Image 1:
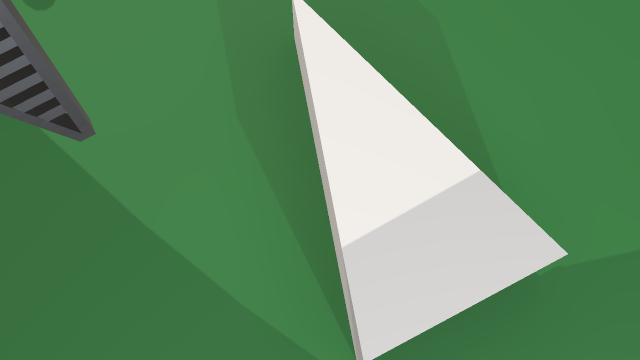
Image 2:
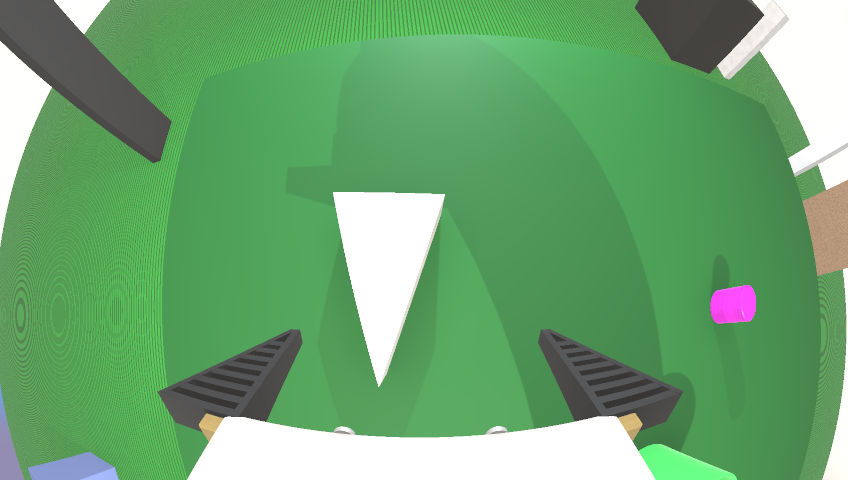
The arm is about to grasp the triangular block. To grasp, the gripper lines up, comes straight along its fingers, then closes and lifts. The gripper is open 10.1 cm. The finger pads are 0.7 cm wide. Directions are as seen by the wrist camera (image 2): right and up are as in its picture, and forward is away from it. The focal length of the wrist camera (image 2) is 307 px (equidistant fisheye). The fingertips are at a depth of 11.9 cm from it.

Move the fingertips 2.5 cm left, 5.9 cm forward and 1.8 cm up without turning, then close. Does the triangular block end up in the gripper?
No.

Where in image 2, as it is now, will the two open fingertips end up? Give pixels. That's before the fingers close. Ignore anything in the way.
(299, 277) and (464, 278)

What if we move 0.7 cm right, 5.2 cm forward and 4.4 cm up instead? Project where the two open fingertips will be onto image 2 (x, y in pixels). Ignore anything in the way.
(345, 233) and (521, 234)

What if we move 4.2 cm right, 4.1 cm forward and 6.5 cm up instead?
(405, 194) and (581, 199)
